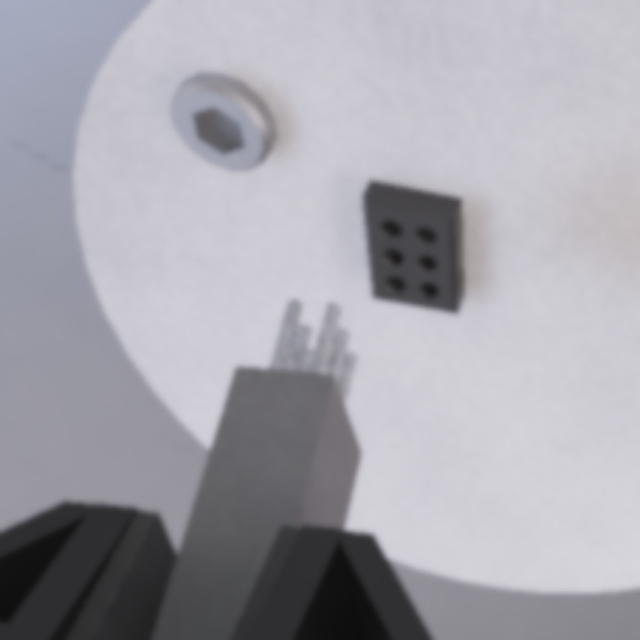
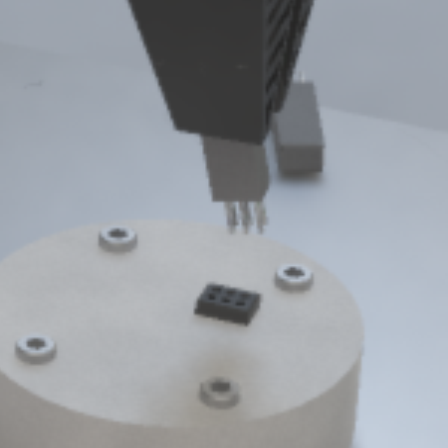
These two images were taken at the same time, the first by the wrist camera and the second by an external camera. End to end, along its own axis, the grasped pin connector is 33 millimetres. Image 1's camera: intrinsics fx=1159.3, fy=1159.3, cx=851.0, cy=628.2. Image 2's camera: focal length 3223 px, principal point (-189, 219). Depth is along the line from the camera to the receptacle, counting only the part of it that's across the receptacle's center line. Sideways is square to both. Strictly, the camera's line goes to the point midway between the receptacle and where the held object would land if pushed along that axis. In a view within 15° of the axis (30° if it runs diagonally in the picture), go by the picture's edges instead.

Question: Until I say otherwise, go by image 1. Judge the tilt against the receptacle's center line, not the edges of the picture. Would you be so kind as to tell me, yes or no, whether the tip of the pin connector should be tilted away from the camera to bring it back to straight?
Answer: Yes

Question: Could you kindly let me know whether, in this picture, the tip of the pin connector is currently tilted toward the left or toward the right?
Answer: The tip is tilted toward the left.

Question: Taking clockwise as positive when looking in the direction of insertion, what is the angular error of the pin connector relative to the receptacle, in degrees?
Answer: -4°

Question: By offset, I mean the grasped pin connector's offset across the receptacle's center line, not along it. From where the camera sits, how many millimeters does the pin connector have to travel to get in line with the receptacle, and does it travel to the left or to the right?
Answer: 3 mm, to the right

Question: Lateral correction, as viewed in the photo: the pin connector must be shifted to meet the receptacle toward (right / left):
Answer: Right
